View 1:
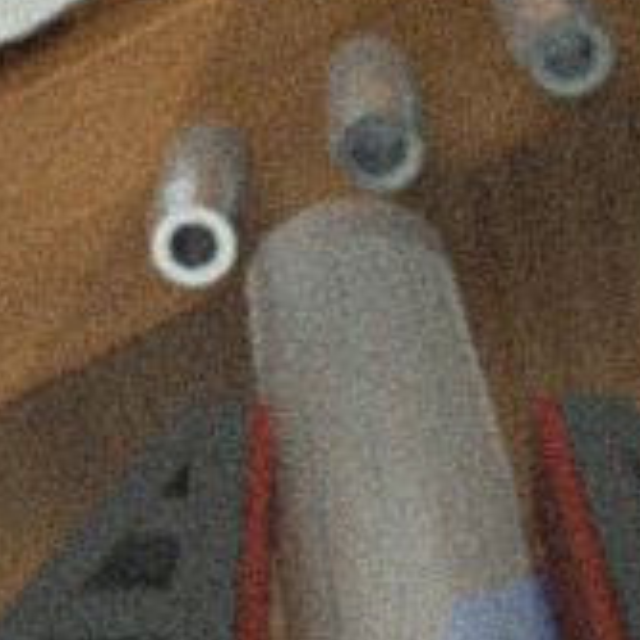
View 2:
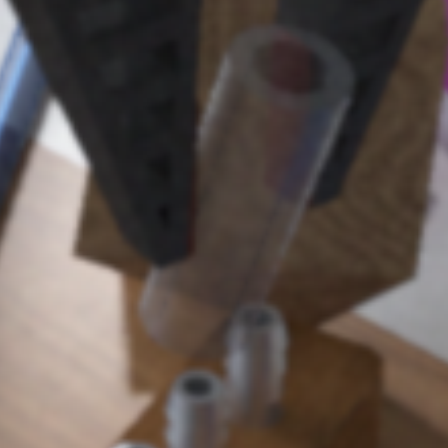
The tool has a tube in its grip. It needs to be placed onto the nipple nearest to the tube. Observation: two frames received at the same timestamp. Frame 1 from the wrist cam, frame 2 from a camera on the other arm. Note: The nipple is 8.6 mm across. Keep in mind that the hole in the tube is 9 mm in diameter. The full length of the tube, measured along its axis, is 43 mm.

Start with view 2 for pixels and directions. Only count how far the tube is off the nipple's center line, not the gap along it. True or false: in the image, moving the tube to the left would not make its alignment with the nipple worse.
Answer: False
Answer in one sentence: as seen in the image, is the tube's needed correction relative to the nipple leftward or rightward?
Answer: Its needed correction is rightward.
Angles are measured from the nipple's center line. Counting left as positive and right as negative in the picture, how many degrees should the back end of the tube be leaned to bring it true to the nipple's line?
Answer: 14°
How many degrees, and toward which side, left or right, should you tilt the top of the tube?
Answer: 14 degrees, left
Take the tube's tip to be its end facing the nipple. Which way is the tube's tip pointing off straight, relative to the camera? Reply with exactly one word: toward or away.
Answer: away
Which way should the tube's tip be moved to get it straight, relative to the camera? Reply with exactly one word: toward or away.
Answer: toward
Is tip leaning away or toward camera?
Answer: away
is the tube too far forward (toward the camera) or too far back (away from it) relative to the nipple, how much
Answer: too far forward, 4 mm
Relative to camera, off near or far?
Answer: Near
